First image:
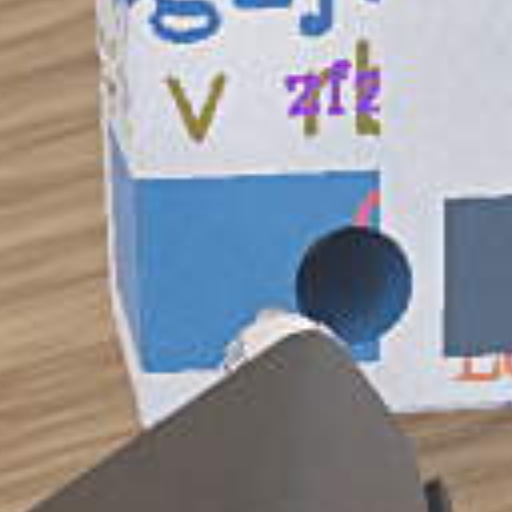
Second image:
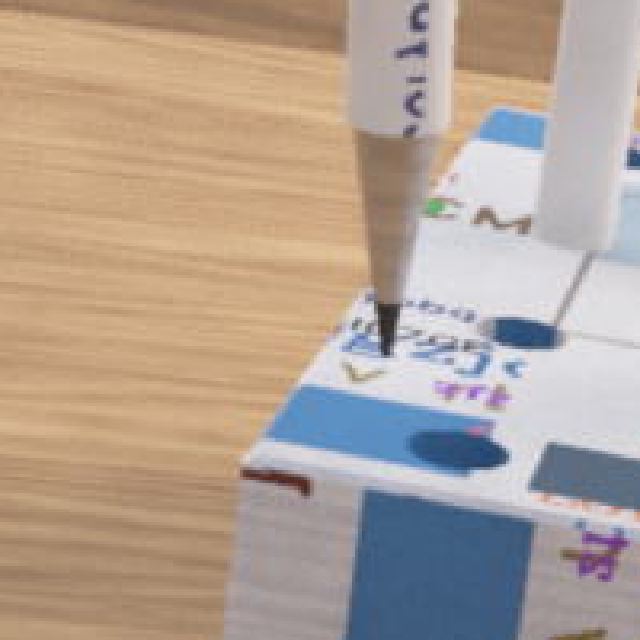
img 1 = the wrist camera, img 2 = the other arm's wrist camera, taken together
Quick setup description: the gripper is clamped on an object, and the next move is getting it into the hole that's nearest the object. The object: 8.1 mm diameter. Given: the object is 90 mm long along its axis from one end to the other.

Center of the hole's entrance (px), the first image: (354,285)
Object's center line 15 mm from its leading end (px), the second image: (394,175)
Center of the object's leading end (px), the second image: (385,356)
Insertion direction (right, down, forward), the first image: [-0.11, -0.39, 0.91]
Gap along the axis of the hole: 6.7 mm
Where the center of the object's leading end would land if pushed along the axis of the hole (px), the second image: (375,433)
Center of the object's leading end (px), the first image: (270,307)
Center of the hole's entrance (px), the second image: (458,450)
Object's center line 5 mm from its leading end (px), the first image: (274,325)
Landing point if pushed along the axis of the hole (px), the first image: (258,287)
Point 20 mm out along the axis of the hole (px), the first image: (405,351)
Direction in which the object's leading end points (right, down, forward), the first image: [-0.04, -0.41, 0.91]
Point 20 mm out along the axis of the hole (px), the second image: (491,215)

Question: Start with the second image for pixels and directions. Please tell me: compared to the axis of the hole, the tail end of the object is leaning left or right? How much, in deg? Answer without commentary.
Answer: 4° left

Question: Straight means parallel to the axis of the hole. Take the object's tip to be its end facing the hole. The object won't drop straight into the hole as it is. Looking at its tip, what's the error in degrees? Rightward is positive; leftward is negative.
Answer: +4°
